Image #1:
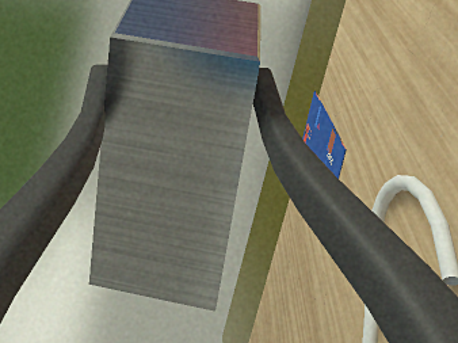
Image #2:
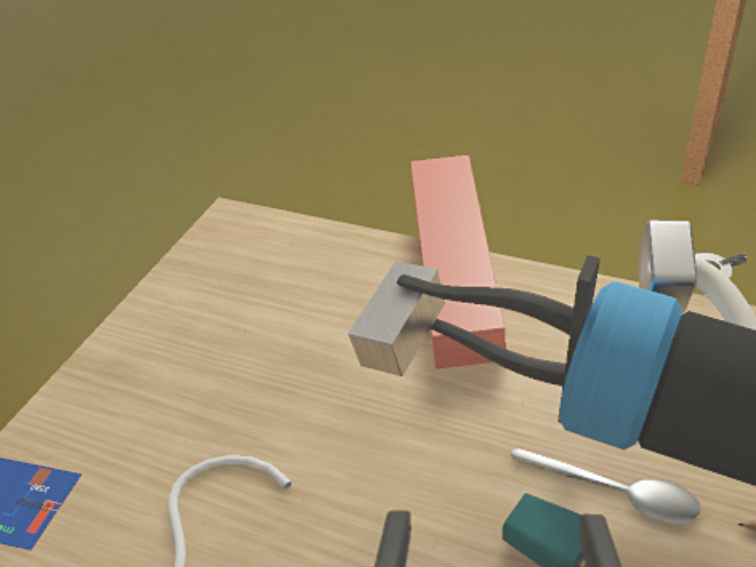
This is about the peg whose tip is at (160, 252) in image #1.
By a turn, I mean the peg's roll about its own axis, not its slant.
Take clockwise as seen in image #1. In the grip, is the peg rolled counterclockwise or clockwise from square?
clockwise
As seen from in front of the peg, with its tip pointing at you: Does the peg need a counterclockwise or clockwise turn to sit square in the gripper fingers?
clockwise
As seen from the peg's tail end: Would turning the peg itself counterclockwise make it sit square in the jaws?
yes
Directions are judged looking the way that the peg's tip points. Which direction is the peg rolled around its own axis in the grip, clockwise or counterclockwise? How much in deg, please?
clockwise, 8 degrees
